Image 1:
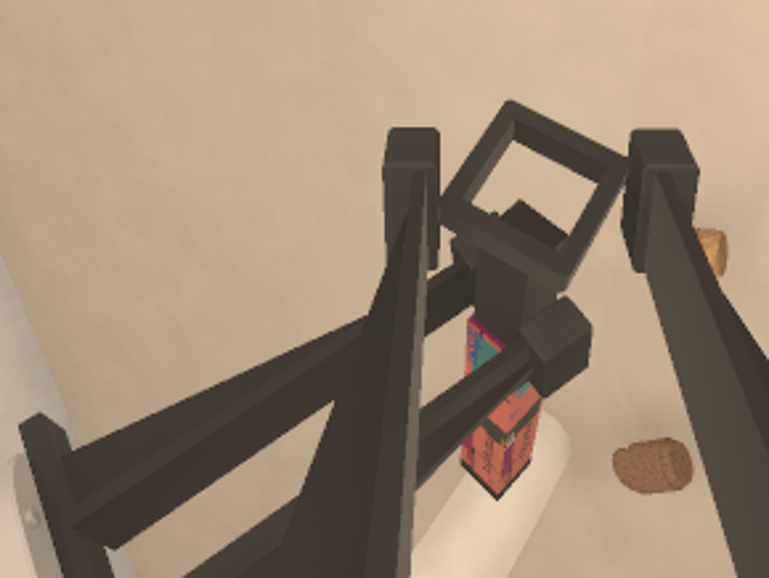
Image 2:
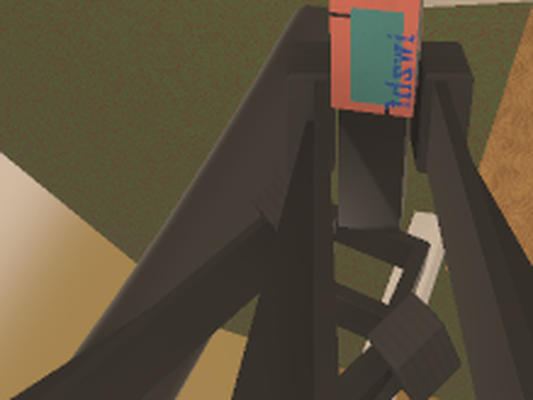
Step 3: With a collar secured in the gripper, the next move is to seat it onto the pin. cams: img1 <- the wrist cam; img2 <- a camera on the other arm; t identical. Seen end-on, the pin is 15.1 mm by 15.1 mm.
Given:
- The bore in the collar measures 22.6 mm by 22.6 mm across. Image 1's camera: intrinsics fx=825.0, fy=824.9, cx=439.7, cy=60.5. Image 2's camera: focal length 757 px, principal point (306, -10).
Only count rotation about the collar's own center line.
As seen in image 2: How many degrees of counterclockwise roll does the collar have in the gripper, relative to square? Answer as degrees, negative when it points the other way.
+31.0
